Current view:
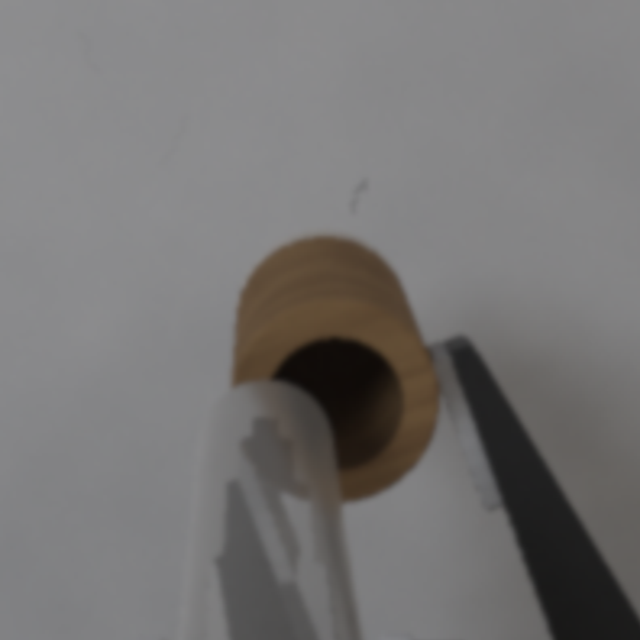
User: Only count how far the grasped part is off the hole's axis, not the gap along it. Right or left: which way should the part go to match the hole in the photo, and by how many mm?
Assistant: Right, 7 mm

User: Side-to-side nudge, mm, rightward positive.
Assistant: 7 mm

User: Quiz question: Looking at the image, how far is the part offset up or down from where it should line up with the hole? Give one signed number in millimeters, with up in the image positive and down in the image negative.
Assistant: -3 mm

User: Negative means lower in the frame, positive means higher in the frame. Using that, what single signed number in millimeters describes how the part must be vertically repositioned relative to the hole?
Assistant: +3 mm
